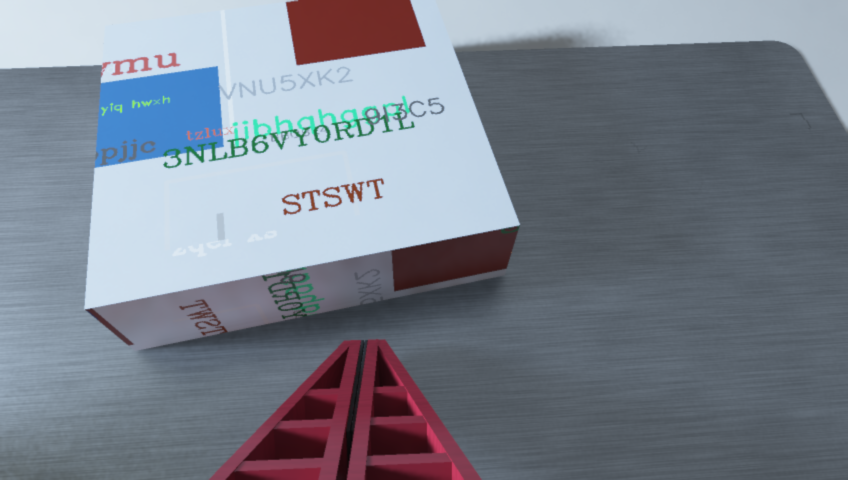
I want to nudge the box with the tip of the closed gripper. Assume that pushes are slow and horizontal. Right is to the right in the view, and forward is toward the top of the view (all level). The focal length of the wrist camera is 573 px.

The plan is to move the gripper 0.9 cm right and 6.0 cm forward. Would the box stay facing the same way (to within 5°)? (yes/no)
no

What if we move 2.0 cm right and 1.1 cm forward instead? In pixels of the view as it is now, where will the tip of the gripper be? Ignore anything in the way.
[446, 320]

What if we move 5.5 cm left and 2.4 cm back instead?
[112, 467]
